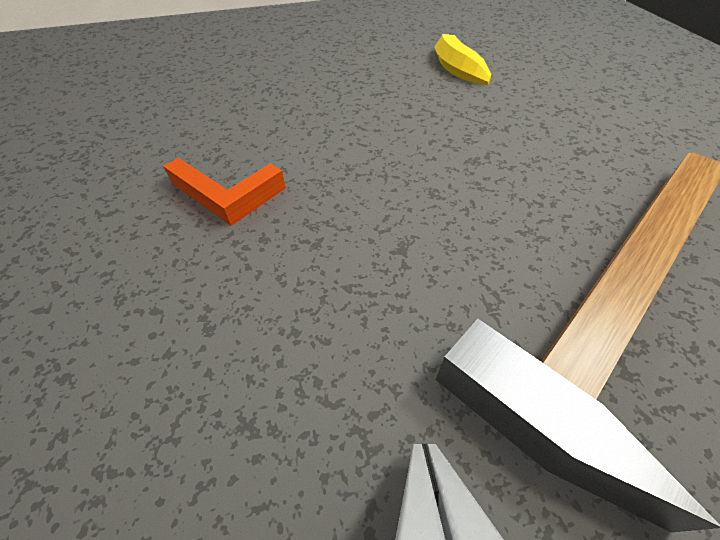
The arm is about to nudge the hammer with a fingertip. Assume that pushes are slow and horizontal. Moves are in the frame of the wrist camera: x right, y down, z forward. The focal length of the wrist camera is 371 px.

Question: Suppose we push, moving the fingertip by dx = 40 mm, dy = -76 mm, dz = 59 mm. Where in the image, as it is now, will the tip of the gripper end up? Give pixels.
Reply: (472, 286)

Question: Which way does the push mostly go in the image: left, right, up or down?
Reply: up

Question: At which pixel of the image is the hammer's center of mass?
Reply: (553, 385)

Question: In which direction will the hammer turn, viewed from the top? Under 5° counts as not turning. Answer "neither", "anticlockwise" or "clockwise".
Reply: clockwise
